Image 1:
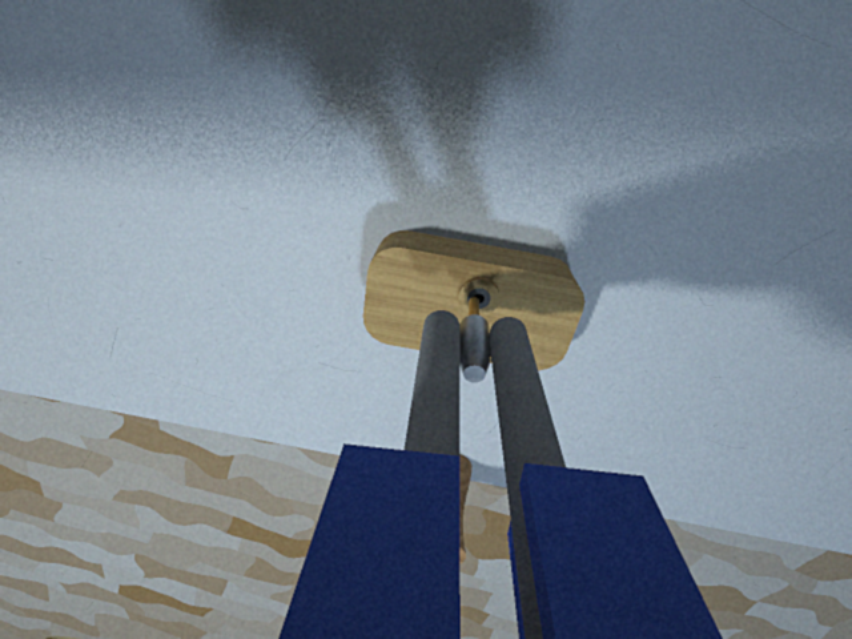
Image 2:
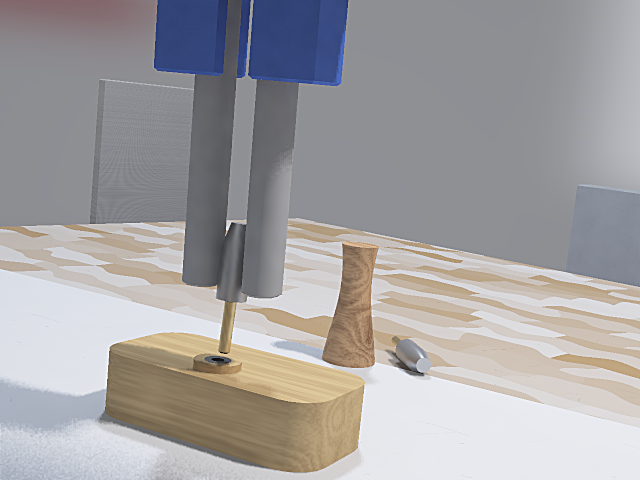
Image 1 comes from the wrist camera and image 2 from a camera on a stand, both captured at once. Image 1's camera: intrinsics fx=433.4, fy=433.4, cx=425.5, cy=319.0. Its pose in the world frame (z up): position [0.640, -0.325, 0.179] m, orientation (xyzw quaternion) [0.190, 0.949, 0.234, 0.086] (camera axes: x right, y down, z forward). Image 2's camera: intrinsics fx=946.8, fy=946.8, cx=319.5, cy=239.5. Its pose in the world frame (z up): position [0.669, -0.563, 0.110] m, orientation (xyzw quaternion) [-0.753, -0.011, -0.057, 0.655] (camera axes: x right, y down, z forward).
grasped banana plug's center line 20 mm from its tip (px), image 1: (474, 330)
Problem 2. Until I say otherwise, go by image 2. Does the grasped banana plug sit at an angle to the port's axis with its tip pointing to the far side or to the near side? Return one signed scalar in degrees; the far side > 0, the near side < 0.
-4
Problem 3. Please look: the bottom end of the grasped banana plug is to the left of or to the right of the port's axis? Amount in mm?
1.7 mm right
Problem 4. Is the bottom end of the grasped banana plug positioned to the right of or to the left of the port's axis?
right
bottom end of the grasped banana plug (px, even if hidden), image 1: (474, 301)
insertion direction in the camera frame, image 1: [0.07, -0.48, 0.88]
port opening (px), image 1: (478, 298)
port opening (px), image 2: (217, 359)
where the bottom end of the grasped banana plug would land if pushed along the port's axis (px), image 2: (223, 361)
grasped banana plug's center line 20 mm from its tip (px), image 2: (231, 293)
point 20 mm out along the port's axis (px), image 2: (223, 301)
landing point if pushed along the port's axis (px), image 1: (473, 298)
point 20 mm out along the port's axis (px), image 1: (480, 323)
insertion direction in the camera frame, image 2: [-0.10, 0.99, 0.13]
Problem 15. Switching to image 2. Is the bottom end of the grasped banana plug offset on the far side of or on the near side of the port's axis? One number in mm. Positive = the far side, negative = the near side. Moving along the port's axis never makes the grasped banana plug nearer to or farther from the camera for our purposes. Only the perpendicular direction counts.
-1.0
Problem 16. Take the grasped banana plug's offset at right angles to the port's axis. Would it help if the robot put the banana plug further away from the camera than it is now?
Yes
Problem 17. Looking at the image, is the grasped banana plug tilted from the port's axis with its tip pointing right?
no
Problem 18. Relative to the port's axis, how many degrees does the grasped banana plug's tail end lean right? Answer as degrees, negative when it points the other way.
3
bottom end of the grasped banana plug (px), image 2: (223, 352)
